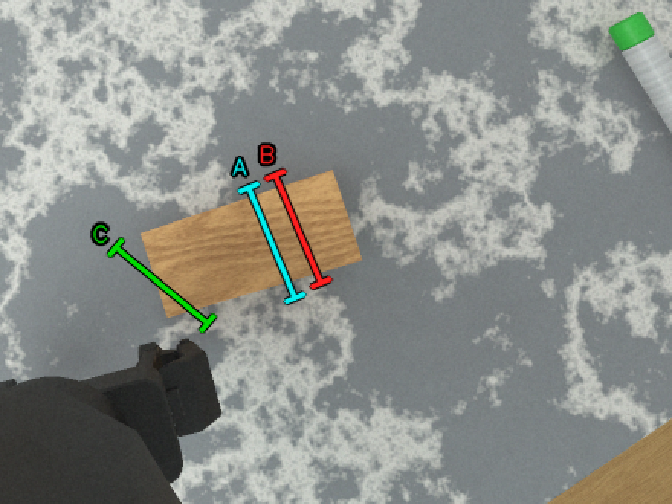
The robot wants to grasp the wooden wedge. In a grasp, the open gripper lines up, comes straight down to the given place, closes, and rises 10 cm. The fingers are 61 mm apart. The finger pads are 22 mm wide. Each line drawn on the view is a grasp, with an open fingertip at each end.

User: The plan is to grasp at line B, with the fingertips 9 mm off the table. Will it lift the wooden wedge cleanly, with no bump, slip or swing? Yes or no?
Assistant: Yes
